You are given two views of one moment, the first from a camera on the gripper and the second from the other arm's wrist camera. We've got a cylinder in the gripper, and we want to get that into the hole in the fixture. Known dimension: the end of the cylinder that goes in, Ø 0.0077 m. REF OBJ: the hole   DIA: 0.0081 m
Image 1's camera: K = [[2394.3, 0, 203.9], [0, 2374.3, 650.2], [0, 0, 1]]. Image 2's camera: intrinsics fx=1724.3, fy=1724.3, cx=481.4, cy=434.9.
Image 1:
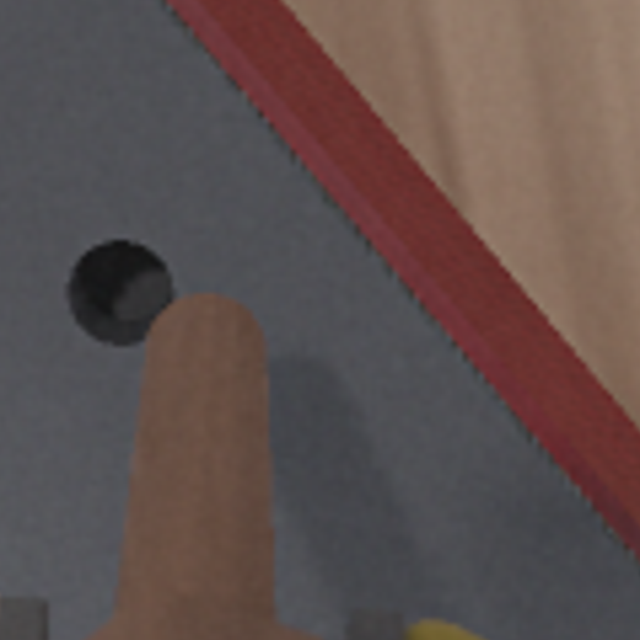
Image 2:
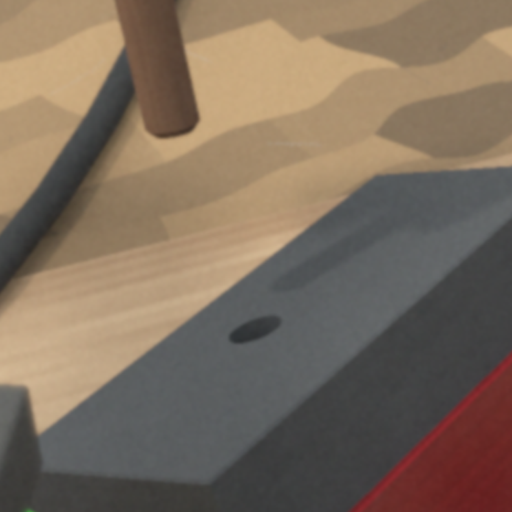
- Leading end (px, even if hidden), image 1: x=206, y=346
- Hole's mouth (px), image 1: x=120, y=293
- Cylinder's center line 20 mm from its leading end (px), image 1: x=202, y=449
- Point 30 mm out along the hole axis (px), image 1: x=101, y=350
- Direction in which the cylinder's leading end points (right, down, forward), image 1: [0.01, -0.41, 0.91]
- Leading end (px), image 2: x=174, y=132
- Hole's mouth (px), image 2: x=255, y=329
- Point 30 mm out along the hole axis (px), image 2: x=176, y=133
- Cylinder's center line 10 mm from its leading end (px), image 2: x=158, y=61
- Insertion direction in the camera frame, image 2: [0.29, 0.84, 0.45]
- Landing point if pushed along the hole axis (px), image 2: x=247, y=314
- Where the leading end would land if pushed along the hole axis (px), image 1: x=209, y=292

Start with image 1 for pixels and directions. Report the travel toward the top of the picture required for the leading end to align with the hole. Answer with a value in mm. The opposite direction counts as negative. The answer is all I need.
0.0

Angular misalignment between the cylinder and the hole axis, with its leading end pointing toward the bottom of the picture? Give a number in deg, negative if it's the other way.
-9

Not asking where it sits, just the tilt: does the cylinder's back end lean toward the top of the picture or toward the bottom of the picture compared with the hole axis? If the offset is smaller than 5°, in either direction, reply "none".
Down

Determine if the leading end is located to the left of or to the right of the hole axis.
Right
